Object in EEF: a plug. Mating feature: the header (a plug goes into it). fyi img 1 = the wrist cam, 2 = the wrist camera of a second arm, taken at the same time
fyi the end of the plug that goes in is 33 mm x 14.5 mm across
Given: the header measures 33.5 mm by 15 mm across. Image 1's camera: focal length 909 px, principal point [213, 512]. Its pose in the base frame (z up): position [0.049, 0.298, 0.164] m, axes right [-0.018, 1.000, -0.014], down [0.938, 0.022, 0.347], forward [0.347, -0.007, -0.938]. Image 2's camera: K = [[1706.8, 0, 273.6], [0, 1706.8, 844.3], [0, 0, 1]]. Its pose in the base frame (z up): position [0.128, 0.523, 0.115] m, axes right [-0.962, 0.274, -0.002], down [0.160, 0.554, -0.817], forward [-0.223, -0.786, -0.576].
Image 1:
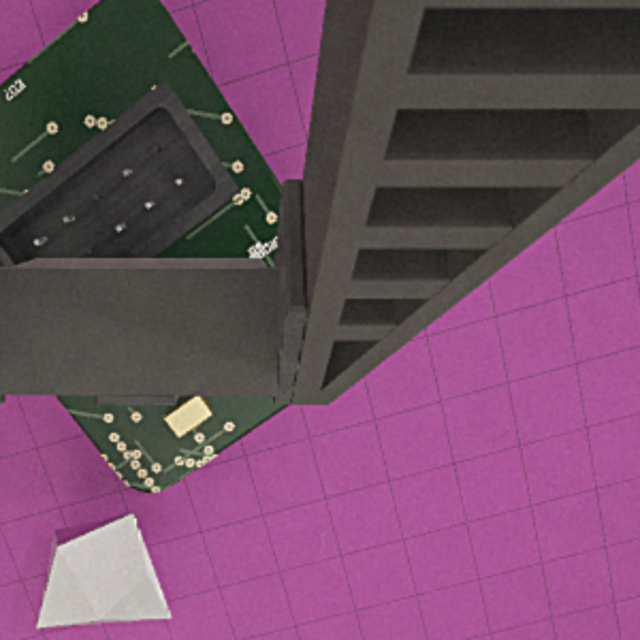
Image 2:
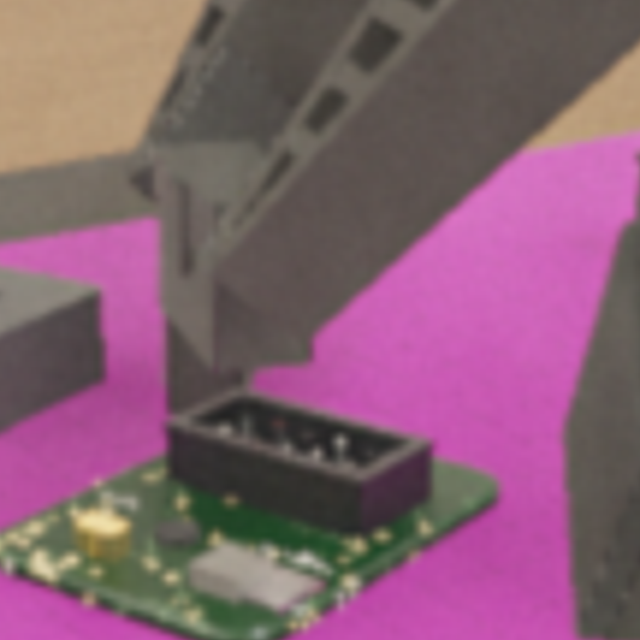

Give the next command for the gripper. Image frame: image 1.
Turn the plug 36 deg counterclockwise, as seen from its rear end. Move the plug 8.2 mm left and 12.5 mm up in the image. Then guide it straight in.
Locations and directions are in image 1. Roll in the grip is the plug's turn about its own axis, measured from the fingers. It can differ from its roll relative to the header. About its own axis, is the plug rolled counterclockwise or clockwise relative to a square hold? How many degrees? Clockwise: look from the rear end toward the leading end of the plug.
0 deg
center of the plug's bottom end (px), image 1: [150, 310]
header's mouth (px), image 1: [105, 212]
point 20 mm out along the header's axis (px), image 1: [87, 218]
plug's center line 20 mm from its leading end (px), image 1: [135, 330]
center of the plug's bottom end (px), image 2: [232, 333]
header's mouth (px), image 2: [297, 430]
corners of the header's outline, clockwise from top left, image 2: [184, 420], [242, 393], [414, 440], [358, 471]
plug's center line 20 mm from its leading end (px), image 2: [232, 188]
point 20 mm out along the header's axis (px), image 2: [298, 302]
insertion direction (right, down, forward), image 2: [0.00, 0.82, 0.58]
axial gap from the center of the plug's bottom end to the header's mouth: 19.2 mm
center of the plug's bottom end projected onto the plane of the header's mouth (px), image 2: [234, 459]
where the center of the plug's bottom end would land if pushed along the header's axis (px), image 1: [159, 294]
